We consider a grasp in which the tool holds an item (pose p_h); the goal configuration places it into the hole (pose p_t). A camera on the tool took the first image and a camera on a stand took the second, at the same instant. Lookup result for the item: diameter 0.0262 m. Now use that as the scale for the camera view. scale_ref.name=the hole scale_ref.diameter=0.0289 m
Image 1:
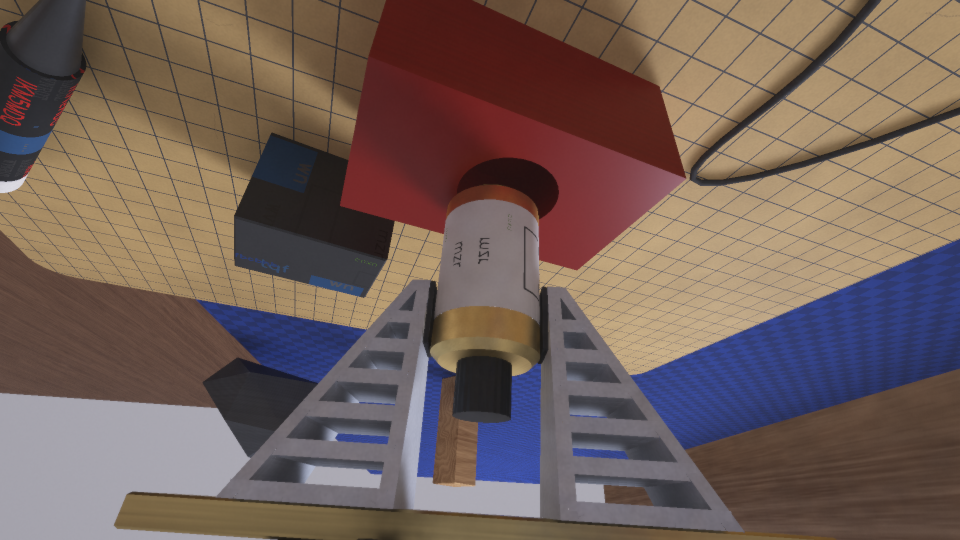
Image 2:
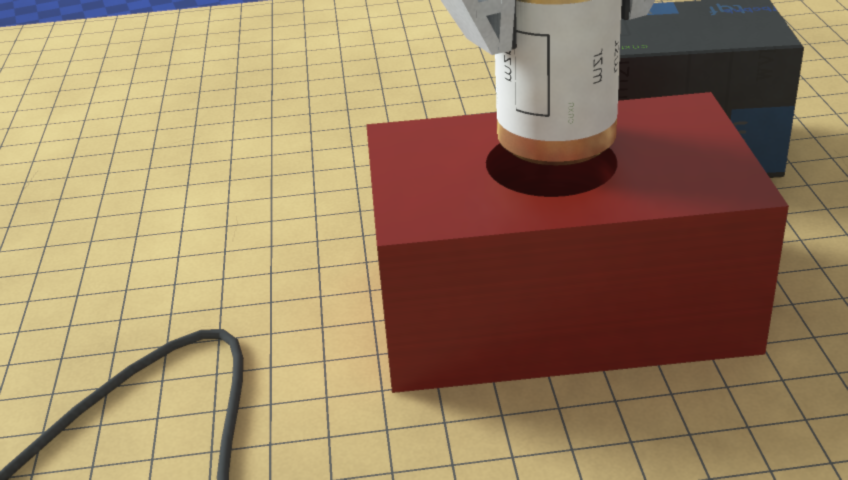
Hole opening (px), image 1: [507, 195]
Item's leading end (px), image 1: [492, 209]
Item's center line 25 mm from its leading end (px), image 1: [488, 286]
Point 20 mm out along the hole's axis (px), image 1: [506, 254]
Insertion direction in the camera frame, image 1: [0.04, -0.85, 0.53]
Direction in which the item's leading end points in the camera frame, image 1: [0.06, -0.87, 0.49]
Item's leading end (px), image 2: [556, 141]
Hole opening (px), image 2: [551, 161]
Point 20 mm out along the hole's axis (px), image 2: [551, 79]
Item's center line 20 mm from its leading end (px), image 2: [556, 57]
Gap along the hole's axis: 2 mm
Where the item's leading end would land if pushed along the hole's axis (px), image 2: [556, 149]
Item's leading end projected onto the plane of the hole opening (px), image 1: [492, 204]
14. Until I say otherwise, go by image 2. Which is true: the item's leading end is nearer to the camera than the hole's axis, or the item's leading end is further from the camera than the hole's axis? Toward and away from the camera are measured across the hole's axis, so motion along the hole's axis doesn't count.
Further
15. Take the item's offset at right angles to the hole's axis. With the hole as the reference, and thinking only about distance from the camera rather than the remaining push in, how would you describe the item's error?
Further from the camera than the target
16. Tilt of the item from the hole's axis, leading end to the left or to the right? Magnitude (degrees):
0 degrees
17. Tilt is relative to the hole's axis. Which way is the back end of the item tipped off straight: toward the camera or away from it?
The back end is tipped away from the camera.
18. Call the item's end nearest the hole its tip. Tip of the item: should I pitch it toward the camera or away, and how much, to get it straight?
Away, 2°
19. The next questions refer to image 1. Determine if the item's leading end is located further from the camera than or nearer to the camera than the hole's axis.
Further
